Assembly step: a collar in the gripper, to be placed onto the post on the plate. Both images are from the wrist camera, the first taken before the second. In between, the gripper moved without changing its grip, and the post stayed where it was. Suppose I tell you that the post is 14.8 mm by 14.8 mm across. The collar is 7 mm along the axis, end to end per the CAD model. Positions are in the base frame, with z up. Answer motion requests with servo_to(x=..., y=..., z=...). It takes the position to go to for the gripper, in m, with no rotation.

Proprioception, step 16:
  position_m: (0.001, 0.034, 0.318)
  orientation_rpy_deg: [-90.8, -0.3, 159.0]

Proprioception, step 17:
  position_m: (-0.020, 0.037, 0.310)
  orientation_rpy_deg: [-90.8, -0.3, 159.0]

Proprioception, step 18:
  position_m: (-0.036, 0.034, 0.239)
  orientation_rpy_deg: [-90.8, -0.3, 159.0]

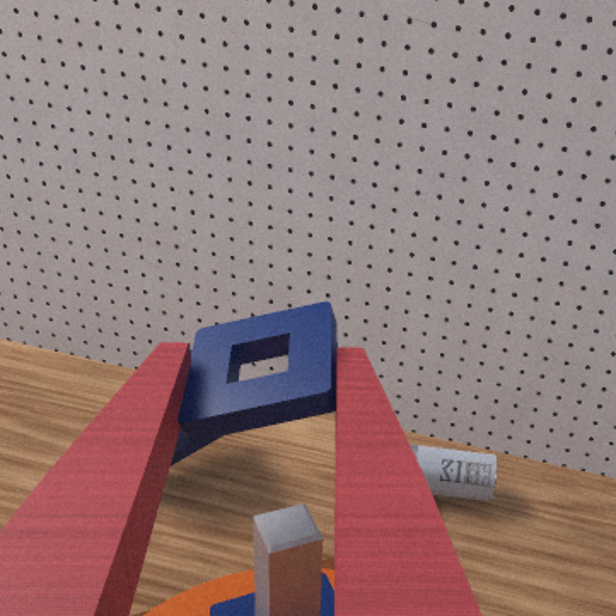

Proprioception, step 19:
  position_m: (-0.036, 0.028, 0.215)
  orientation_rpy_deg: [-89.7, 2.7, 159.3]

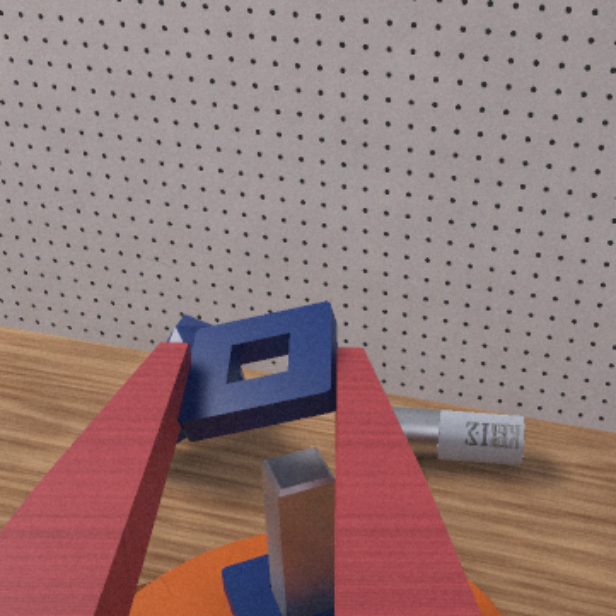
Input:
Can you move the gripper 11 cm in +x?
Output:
servo_to(x=0.074, y=0.028, z=0.215)
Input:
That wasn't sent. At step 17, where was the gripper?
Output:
(-0.020, 0.037, 0.310)
